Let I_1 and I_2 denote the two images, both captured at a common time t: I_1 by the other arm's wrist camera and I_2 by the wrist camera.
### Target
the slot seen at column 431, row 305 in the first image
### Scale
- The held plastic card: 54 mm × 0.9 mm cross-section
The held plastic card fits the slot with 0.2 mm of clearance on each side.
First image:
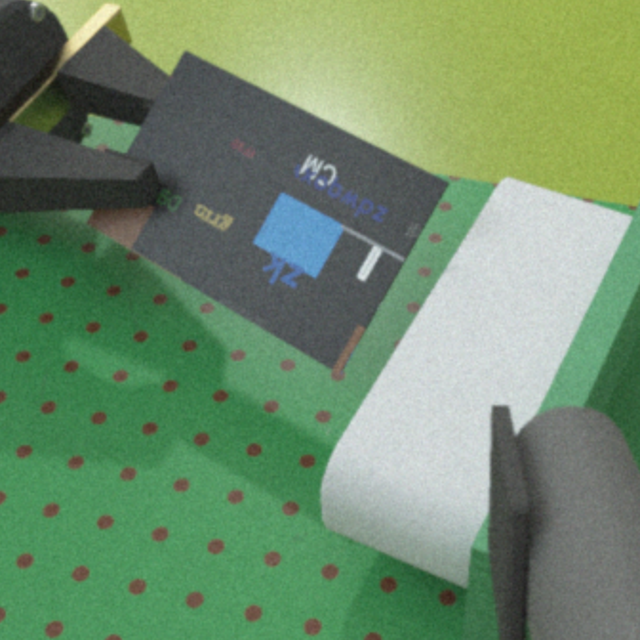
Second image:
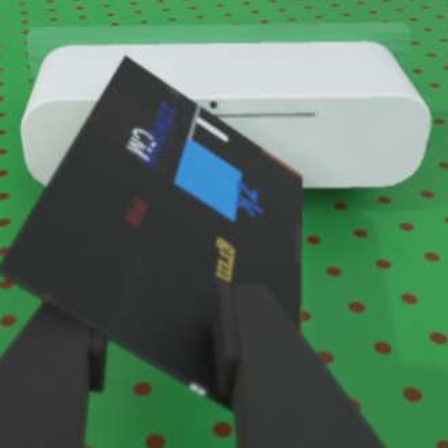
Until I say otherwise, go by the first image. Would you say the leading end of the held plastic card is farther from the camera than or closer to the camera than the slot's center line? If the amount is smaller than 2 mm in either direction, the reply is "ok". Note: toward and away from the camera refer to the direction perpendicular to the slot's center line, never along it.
closer
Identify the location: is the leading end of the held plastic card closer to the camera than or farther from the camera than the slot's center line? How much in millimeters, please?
closer, 3.6 mm
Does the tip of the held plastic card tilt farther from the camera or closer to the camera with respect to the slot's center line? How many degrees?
closer, 5°
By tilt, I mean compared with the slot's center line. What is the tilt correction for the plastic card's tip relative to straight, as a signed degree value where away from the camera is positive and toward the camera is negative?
+5°
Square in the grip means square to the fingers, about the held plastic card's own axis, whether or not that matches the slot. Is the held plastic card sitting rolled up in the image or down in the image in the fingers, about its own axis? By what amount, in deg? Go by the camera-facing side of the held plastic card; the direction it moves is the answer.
down, 30°
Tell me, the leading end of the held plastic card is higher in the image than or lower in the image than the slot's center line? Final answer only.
higher
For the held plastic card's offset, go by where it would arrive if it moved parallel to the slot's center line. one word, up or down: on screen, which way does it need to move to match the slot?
down
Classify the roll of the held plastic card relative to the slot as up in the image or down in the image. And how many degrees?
down, 33°
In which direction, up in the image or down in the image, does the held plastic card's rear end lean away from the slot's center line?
up
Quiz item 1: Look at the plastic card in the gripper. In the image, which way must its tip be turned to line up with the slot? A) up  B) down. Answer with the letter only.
A
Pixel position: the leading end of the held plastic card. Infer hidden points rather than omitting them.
(394, 278)
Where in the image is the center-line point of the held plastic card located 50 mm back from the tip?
(237, 192)
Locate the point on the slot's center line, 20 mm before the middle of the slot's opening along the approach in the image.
(359, 279)
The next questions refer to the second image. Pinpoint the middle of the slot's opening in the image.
(213, 116)
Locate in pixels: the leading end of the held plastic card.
(215, 117)
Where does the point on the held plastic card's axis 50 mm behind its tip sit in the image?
(187, 229)
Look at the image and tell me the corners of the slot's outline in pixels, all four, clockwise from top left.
(114, 115), (312, 112), (311, 117), (114, 119)
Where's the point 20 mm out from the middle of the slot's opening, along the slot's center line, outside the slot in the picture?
(217, 154)
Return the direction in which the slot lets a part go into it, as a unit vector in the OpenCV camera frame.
[0.00, -0.58, 0.82]
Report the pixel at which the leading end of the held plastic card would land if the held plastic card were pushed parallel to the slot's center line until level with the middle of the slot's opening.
(213, 99)
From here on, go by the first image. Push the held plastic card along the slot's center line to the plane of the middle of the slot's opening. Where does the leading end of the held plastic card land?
(432, 292)
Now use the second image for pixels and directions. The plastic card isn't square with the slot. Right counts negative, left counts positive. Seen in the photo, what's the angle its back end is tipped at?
9°
